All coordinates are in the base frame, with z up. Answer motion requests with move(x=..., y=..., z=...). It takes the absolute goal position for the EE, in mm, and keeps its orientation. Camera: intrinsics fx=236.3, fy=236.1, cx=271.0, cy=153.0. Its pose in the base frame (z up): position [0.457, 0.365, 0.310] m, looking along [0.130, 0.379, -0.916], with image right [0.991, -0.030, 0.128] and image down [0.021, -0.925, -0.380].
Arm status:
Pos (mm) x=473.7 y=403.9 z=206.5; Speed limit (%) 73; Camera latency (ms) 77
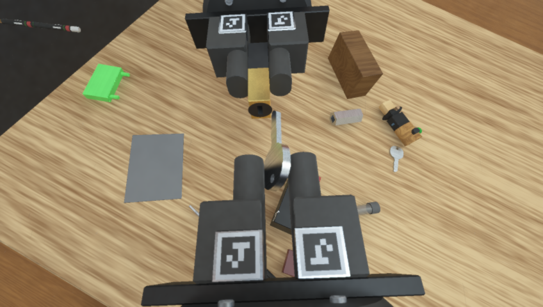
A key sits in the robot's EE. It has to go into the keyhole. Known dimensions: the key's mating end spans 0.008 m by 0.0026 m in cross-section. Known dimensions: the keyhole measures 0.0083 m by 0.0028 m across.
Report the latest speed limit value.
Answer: 73%

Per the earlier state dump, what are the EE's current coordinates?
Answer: x=473.7 y=403.9 z=206.5

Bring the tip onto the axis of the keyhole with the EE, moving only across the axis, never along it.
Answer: move(x=466.7, y=403.4, z=197.4)

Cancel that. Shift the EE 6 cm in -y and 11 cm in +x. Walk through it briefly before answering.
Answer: Now at x=473.7 y=403.9 z=206.5
Move by x=110.0 y=-60.0 z=0.0
x: 473.7 + 110.0 = 583.7
y: 403.9 - 60.0 = 343.9
z: 206.5 + 0.0 = 206.5
Answer: move(x=583.7, y=343.9, z=206.5)
